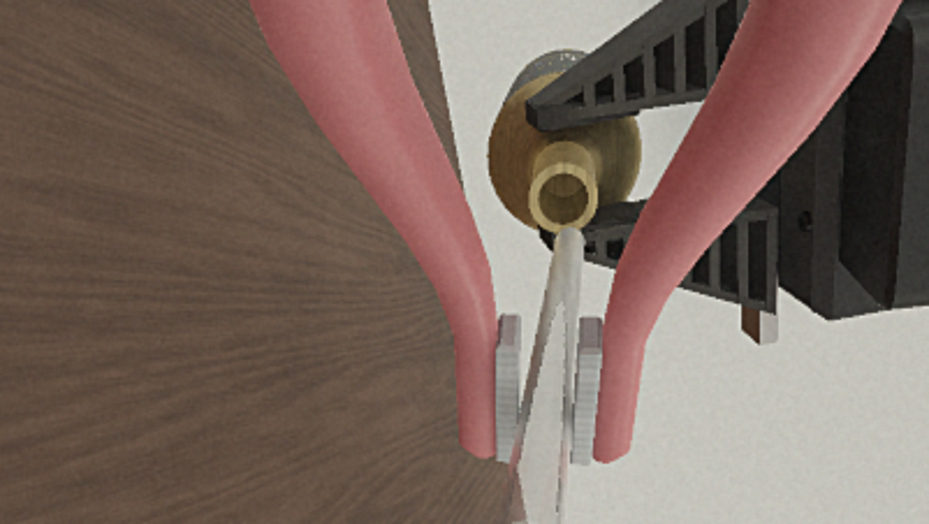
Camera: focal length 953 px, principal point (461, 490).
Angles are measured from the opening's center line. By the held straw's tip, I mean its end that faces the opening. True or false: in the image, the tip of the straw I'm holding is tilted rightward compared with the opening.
True
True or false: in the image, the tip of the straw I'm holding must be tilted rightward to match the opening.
False
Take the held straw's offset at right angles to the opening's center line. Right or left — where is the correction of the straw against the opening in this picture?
Left
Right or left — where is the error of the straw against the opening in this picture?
Right
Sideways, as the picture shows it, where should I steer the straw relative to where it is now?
Further left
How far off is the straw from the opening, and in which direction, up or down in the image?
7 mm down
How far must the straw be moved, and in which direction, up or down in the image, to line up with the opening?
7 mm up
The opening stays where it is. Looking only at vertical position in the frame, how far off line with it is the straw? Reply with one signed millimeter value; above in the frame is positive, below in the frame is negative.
-7 mm
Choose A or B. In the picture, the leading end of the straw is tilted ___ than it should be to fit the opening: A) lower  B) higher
A
